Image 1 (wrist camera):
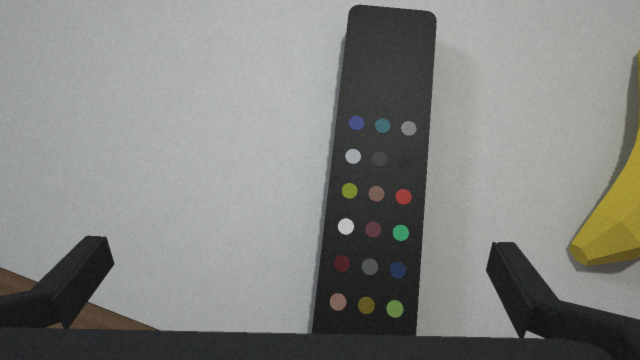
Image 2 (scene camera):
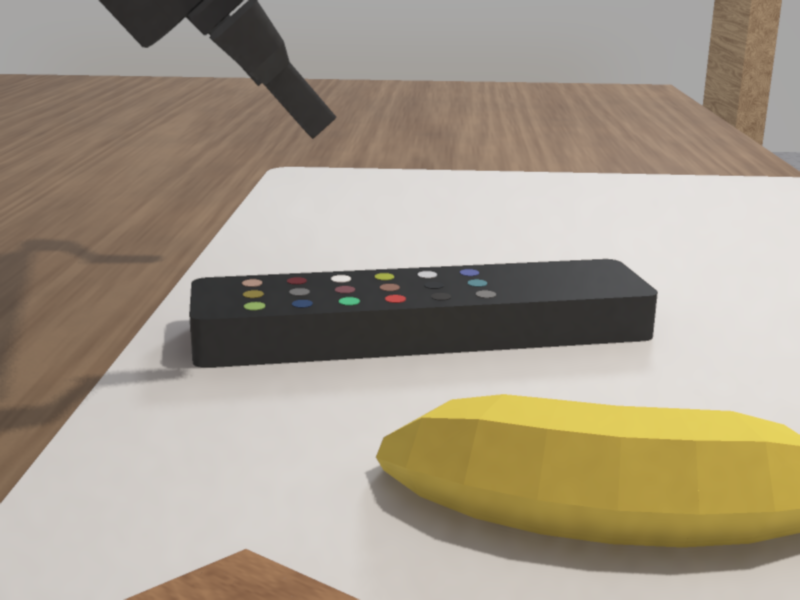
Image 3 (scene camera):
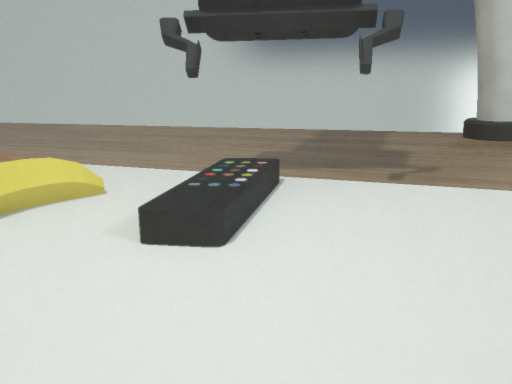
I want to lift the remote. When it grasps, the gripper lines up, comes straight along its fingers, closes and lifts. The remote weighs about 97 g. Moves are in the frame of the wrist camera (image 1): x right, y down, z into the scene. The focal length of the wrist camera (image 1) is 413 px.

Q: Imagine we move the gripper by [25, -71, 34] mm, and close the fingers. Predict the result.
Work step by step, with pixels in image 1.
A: Open fingertips: [226, 42] and [520, 42]
Their height above the table: 62 mm
Way in: clear.
Between the pads: nothing. They close 54 mm short of it.
Answer: The fingers miss it, and close on air.
